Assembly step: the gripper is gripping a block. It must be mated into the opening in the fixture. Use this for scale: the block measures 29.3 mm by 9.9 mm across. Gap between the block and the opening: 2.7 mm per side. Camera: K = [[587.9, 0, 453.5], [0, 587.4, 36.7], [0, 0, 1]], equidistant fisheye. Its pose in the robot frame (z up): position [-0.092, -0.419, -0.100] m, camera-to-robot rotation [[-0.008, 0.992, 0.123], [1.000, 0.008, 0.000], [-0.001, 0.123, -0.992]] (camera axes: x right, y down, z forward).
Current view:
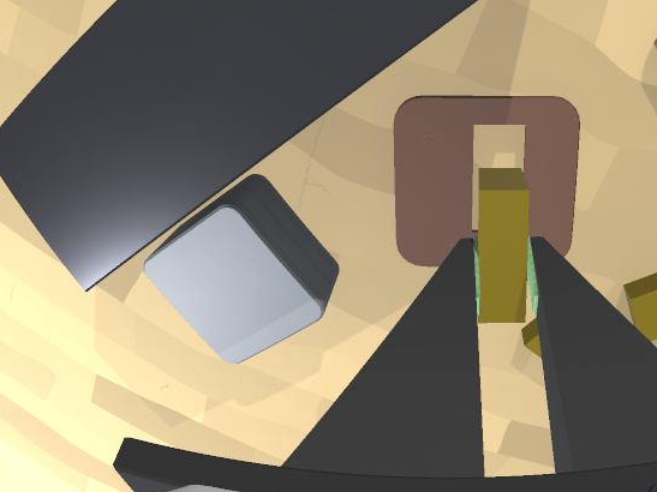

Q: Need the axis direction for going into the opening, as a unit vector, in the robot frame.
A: [0.00, 0.00, -1.00]

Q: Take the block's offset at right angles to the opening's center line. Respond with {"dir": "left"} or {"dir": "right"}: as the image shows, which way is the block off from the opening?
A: {"dir": "left"}

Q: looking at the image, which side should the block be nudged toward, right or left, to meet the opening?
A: right

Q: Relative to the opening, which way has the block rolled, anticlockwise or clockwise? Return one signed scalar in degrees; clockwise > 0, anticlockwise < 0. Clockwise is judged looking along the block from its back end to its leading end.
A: -1

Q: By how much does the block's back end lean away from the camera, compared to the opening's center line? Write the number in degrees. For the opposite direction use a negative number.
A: -8

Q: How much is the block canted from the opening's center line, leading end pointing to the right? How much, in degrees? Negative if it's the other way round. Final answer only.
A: 1

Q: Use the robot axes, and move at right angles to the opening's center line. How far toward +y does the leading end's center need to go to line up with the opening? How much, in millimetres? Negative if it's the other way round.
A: 2.5

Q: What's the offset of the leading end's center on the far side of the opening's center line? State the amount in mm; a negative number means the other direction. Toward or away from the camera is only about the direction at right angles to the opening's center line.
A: -2.8

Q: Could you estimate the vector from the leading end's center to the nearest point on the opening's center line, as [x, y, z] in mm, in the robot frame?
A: [2.4, 2.5, 0.0]

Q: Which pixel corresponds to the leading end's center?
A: (499, 228)

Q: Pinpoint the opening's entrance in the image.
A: (498, 180)

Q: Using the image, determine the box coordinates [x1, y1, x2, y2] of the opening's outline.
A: [471, 124, 525, 232]

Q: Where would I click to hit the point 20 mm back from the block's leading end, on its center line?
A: (502, 257)

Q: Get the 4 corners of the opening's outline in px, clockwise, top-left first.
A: (473, 124), (525, 124), (521, 231), (471, 232)

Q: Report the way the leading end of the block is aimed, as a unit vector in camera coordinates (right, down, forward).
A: [0.04, 0.01, 1.00]

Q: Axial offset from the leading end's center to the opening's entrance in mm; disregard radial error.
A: 38.1 mm

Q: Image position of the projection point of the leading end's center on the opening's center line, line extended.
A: (509, 236)

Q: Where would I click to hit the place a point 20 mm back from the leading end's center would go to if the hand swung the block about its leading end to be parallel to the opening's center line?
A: (506, 269)

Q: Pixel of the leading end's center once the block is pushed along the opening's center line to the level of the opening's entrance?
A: (490, 172)
